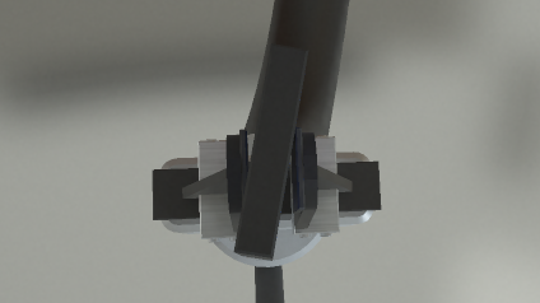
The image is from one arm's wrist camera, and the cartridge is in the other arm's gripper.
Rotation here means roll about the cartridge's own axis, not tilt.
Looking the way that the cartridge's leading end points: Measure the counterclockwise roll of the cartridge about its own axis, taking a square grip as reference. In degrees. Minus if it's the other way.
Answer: 12
